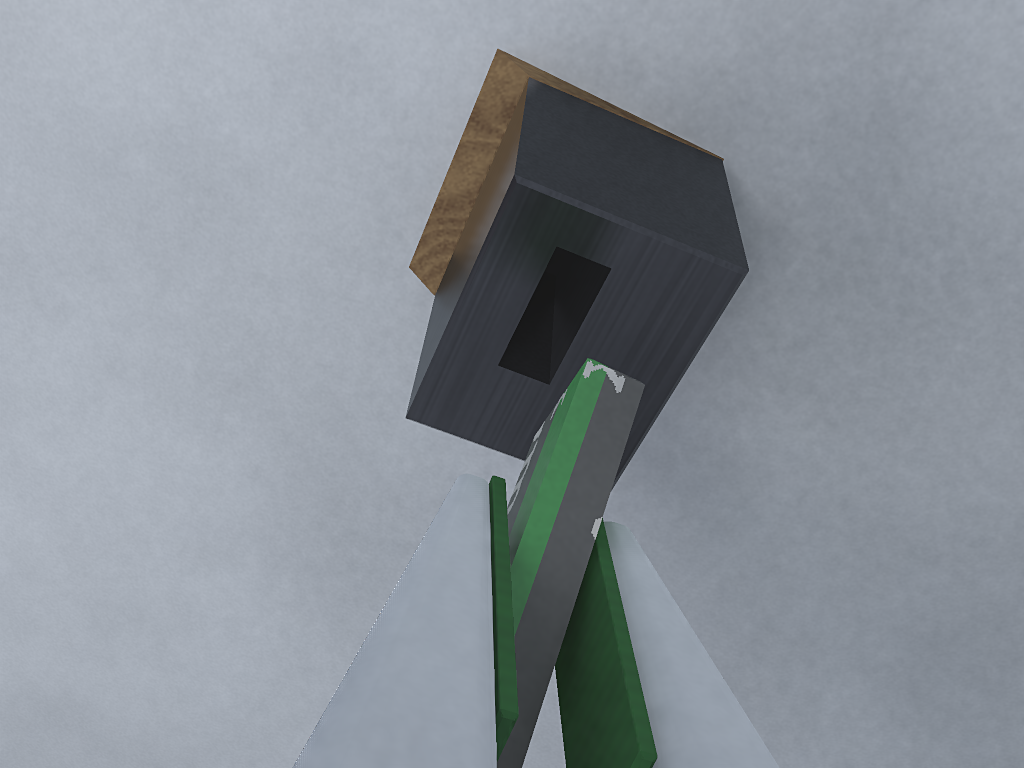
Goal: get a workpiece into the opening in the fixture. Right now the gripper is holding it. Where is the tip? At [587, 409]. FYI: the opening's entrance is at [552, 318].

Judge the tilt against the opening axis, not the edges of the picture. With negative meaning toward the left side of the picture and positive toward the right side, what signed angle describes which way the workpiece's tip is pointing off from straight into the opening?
+15°
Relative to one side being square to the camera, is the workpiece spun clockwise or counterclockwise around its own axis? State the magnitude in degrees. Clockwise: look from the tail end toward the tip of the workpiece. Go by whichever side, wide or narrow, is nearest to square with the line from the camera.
9 degrees clockwise
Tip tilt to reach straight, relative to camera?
19° away from the camera.
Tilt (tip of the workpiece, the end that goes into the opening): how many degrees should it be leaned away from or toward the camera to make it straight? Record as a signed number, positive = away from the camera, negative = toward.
19°
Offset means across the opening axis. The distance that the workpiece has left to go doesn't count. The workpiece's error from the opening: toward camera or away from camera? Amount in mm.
Toward camera, 1.9 mm.
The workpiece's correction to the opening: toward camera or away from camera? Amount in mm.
Away from camera, 1.9 mm.
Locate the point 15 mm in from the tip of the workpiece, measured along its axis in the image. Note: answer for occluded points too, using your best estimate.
[547, 521]
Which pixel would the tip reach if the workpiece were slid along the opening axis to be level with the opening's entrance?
[588, 307]
